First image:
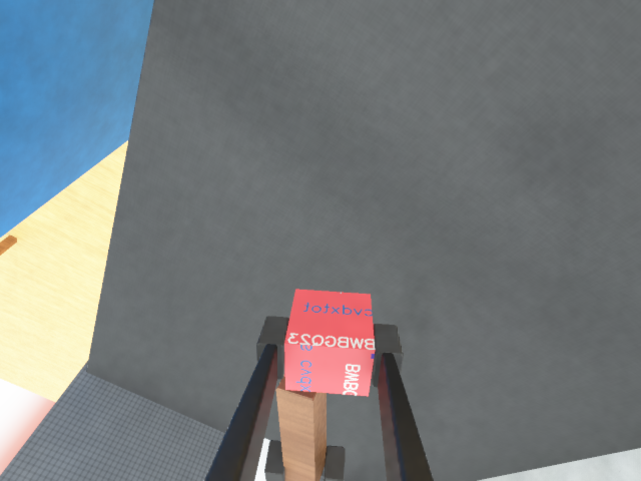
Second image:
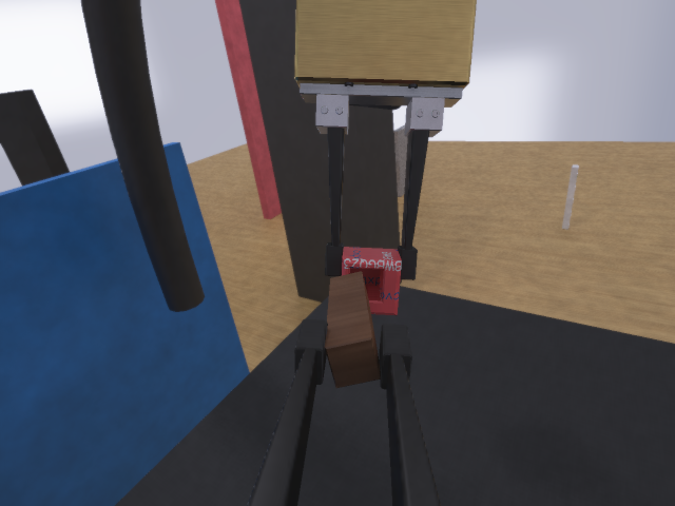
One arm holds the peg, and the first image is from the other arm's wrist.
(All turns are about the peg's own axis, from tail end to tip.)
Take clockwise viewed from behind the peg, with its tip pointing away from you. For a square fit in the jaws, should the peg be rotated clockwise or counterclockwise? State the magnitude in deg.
Clockwise, 16 deg

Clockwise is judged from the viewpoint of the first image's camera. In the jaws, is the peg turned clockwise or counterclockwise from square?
Clockwise
